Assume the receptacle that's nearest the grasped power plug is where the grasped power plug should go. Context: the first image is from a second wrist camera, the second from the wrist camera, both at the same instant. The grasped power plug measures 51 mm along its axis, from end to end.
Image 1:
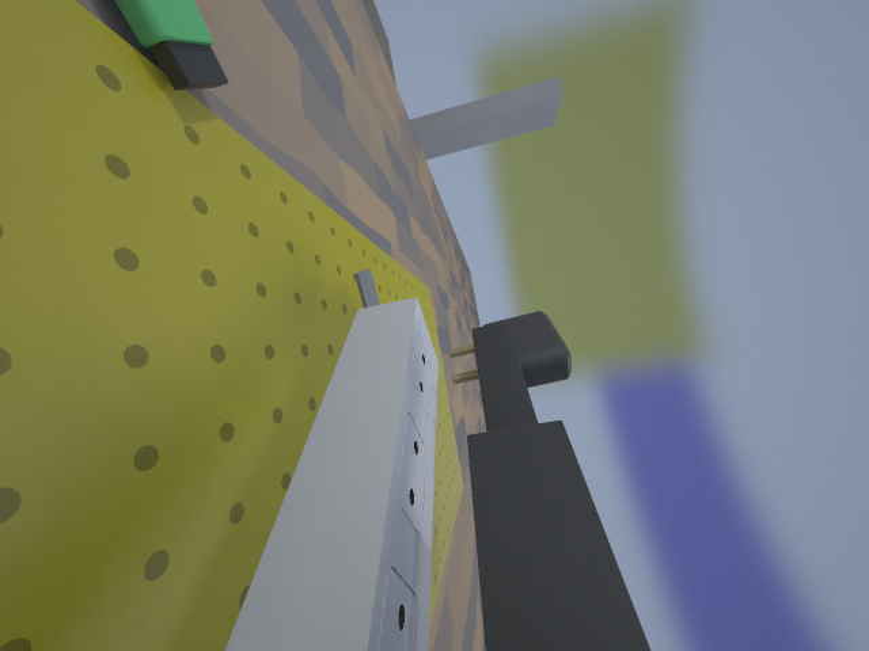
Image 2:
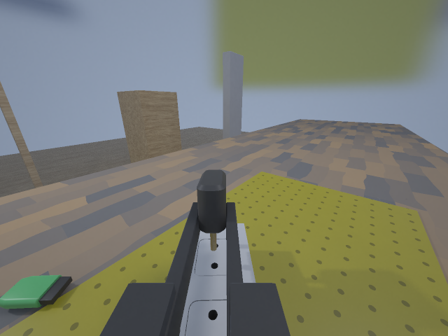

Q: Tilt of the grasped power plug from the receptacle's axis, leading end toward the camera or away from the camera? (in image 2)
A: toward

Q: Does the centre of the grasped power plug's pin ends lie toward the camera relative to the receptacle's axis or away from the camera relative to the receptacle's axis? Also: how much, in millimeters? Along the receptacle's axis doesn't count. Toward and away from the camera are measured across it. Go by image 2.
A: away, 1 mm

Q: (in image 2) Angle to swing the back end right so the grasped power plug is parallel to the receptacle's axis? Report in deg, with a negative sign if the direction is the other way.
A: 0

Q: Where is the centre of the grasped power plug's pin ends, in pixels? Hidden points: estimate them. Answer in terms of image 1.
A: (450,366)

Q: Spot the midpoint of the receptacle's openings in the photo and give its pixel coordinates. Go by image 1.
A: (422,372)

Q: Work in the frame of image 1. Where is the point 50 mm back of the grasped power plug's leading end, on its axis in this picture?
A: (555,342)

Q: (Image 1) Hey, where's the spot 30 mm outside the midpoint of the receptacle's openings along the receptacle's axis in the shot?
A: (484,362)

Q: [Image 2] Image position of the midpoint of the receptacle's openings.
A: (214,255)

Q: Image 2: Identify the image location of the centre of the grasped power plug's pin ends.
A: (214,240)

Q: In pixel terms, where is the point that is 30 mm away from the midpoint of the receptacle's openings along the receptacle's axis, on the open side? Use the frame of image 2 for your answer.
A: (214,223)

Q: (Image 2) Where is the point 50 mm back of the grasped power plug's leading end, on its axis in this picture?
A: (212,177)

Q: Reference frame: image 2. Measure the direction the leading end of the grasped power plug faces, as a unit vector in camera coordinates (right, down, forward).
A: [0.01, 0.96, 0.27]

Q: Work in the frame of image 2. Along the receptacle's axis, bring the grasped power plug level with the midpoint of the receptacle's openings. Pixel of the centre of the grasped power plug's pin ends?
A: (214,254)

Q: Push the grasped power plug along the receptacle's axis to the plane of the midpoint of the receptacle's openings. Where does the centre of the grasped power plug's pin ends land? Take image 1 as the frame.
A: (422,371)
